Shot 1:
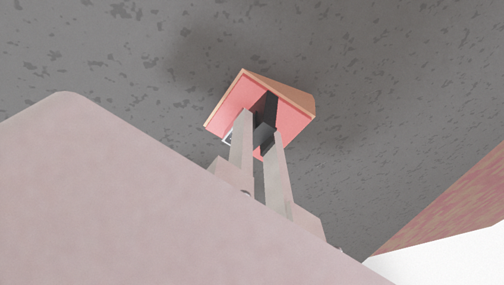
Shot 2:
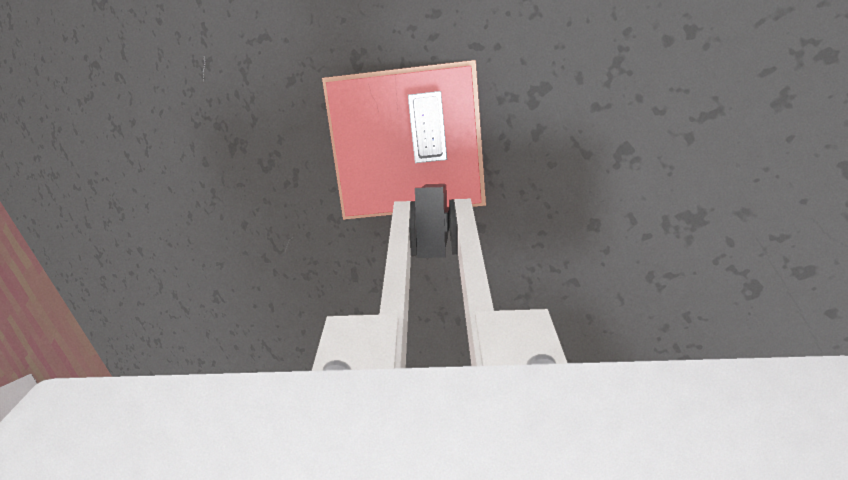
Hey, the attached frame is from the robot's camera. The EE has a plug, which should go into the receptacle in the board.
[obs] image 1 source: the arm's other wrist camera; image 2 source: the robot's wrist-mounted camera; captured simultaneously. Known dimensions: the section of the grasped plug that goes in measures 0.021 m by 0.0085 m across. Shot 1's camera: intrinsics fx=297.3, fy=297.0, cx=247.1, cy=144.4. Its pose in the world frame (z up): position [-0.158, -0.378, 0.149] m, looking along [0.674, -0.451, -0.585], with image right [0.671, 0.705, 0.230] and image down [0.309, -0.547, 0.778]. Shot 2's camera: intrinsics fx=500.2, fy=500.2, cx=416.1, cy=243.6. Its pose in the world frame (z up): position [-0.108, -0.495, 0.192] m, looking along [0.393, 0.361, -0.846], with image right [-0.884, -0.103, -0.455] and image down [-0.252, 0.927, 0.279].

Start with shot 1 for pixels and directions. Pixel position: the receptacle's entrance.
(237, 134)
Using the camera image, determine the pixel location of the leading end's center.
(262, 103)
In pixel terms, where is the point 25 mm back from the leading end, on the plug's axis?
(258, 131)
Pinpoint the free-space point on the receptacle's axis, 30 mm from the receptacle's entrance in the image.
(229, 164)
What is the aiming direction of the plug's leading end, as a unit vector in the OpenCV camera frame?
[0.14, -0.71, 0.69]
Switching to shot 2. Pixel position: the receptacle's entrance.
(427, 127)
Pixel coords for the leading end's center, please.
(436, 211)
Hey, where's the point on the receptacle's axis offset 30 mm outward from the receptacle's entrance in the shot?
(426, 131)
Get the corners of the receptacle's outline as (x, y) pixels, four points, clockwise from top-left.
(412, 98), (437, 95), (443, 156), (418, 159)
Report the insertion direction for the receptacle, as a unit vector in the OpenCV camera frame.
[0.03, -0.26, 0.96]
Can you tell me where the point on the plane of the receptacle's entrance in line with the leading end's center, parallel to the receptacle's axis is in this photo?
(436, 211)
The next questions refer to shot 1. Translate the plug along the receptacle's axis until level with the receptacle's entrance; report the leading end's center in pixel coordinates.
(263, 102)
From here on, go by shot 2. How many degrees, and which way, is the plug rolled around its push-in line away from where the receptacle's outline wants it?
3° clockwise.
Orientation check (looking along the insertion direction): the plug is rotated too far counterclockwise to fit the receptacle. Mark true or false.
False
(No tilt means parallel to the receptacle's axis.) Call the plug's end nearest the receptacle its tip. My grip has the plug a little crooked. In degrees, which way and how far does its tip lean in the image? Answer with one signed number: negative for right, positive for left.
-4°
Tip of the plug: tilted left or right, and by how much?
Right by 4°
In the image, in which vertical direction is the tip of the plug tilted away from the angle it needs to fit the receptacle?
Down
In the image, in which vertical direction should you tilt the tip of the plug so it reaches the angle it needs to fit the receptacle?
Up
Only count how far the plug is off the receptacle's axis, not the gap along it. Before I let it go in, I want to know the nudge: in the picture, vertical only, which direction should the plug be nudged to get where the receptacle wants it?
Up
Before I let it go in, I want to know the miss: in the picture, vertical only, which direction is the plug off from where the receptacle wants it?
Down
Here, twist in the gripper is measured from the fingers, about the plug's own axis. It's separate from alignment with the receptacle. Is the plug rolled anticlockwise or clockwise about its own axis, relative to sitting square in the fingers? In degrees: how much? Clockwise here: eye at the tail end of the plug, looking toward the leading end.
0°
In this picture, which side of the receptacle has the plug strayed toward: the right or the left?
It has strayed toward the right.
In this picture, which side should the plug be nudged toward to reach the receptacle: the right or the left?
It should be nudged toward the left.
